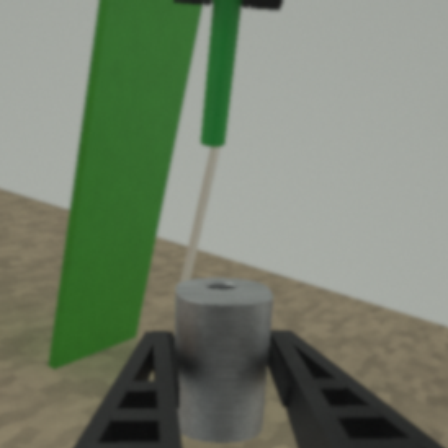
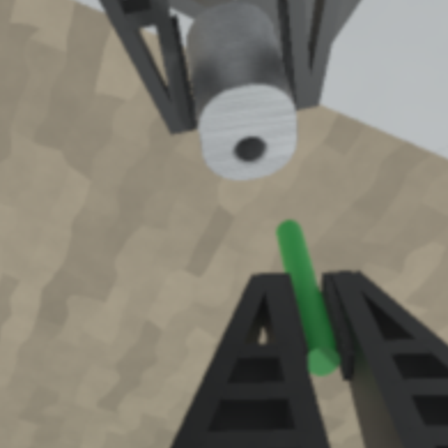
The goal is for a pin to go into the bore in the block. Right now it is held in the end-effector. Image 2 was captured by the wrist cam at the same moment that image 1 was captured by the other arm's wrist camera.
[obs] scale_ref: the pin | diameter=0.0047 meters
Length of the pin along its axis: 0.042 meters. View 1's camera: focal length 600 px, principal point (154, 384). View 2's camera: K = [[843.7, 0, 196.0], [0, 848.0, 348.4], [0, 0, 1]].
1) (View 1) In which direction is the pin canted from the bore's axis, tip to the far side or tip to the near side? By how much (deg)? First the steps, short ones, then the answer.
If it were straight, the pin would be seen about 90° from end-on
It's seen about 70° from end-on
Its tail end leans 90 - 70 = 20° to the near side, so its tip points to the far side
Final answer: 20° to the far side
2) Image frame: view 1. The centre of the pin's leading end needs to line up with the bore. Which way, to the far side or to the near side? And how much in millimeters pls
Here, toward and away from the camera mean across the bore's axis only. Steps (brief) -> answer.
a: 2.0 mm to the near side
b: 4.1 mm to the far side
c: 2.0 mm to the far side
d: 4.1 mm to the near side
View 1: tip at (212, 142), bore at (221, 285)
View 2: tip at (288, 231), bore at (250, 150)
Let g be the gap along the axis, d the offset away from view 1's camera, and s the offset to the right in view 1
s ≈ -3.0 mm
In view 1 it looks 26.2 mm out along the axis: 0.97 g + 0.22 d = 26.2
In view 2 it looks 15.2 mm out along the axis: 0.64 g + 0.76 d - 0.15 s = 15.2
Solving: g = 27.9 mm, d = -4.1 mm
Final answer: b
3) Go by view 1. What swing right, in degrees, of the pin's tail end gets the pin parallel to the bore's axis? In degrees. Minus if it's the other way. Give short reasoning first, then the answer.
Tip at (212, 142)
20 mm back along its center line: (225, 18)
If it were straight, that would be at (217, 18)
The difference has a component of 8.1 px right
At about 5.98 px/mm, that's 8.1 / 5.98 = 1.4 mm
Its tail end leans asin(1.4 / 20) = 4° that way, so its tip points left
Final answer: -4
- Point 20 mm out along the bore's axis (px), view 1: (226, 185)
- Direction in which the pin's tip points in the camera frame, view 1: [-0.04, 0.74, 0.67]
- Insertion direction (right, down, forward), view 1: [-0.01, 0.92, 0.38]
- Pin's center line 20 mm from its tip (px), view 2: (302, 285)
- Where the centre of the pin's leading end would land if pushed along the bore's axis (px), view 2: (265, 133)
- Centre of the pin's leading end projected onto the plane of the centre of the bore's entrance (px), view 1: (206, 289)
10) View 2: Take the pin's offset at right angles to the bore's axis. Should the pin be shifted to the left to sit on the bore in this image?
Yes
